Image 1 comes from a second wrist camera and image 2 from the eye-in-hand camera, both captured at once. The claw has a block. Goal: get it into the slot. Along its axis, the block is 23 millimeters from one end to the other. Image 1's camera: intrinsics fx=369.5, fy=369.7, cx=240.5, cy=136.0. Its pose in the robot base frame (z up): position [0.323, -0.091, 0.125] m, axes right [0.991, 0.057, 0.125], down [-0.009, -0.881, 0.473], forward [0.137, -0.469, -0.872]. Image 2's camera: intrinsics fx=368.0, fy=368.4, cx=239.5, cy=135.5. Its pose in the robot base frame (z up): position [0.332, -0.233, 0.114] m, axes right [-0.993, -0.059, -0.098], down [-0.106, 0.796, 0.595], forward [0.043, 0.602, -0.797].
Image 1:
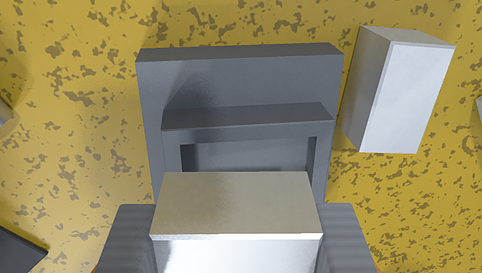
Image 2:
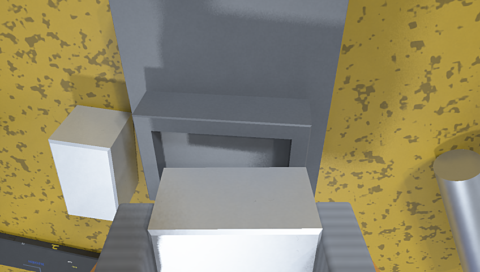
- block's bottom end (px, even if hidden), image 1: (236, 199)
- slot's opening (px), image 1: (249, 175)
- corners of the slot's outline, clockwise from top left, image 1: (179, 144), (317, 136), (309, 201), (185, 211)
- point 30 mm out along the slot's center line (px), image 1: (267, 244)
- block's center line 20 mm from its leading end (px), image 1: (236, 256)
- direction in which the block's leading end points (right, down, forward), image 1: [-0.01, -0.54, 0.84]
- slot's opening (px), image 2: (221, 167)
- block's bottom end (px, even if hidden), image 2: (235, 195)
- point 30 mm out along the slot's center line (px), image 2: (204, 248)
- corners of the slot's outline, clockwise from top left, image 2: (150, 130), (291, 139), (285, 200), (161, 190)
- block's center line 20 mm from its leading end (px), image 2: (235, 252)
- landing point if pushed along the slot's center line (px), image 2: (239, 168)
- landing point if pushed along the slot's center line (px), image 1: (231, 176)

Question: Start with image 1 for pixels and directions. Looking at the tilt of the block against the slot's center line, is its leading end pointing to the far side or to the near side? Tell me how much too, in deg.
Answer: near side, 3°

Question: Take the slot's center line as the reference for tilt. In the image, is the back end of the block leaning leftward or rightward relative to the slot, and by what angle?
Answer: Leftward, 7°
